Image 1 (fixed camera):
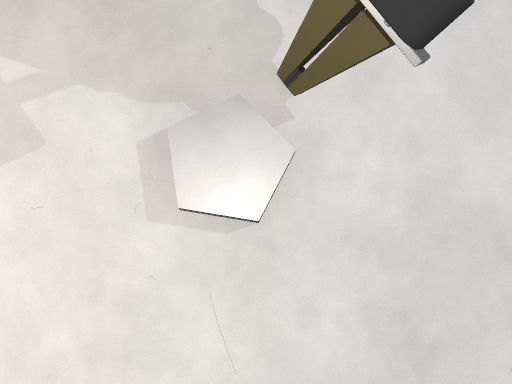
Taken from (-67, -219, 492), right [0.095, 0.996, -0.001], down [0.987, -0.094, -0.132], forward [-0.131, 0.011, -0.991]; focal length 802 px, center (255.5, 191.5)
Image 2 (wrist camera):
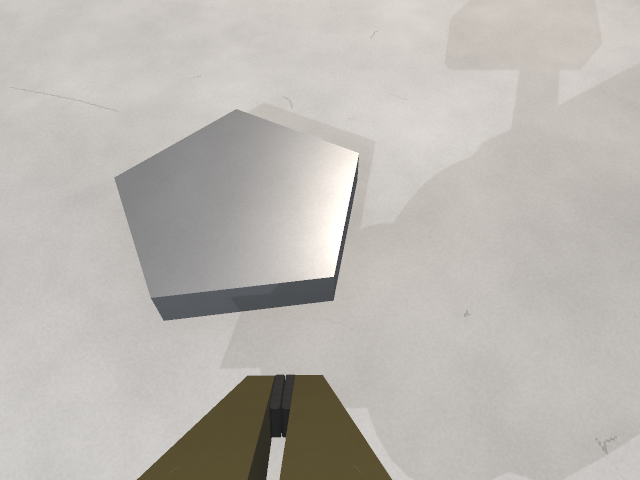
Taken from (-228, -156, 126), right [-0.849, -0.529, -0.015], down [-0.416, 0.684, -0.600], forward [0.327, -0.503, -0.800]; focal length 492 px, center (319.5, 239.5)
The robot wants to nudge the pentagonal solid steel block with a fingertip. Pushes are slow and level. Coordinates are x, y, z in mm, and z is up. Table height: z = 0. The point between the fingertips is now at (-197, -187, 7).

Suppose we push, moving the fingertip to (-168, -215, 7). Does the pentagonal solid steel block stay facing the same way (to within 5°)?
Yes
